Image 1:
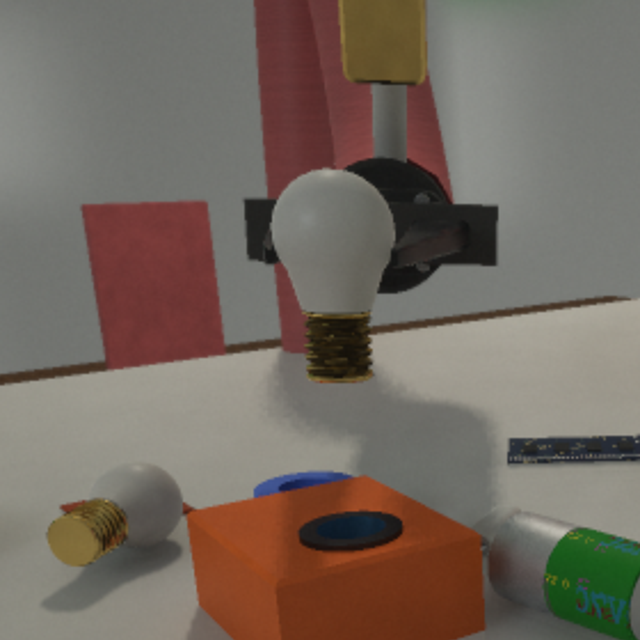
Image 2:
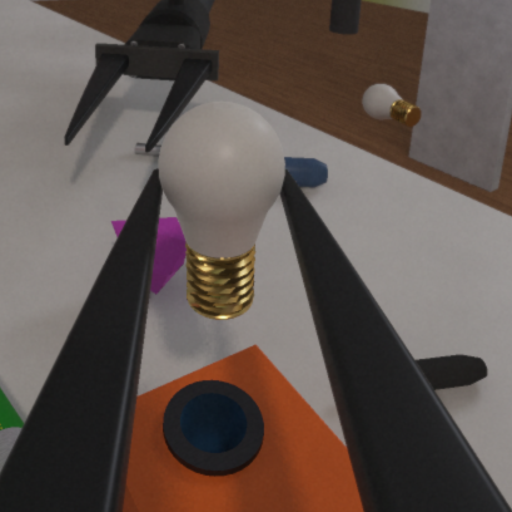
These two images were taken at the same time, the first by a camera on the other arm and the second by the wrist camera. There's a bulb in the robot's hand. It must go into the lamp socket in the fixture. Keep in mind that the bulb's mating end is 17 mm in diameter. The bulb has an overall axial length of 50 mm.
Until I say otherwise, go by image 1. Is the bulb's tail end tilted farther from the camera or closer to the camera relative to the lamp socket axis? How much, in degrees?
0°
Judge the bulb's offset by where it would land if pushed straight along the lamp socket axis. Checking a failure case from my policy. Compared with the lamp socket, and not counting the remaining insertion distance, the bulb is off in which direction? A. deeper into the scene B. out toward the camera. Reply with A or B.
A
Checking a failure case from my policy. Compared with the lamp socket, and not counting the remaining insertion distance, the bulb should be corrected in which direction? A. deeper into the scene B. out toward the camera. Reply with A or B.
B
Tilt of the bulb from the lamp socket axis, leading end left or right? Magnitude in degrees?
3° left
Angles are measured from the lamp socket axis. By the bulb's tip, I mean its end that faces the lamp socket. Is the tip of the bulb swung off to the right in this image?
No.
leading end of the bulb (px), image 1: (340, 377)
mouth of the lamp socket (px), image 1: (351, 527)
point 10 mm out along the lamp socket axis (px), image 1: (347, 490)
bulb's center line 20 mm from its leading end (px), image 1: (336, 296)
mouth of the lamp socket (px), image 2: (213, 421)
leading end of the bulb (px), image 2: (220, 297)
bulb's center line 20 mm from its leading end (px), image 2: (220, 224)
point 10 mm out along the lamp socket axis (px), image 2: (215, 390)
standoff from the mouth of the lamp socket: 39 mm
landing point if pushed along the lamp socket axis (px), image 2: (212, 427)
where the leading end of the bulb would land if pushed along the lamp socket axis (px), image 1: (353, 525)
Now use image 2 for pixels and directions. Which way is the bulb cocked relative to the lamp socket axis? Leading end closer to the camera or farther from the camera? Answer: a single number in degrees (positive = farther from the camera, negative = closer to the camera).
1
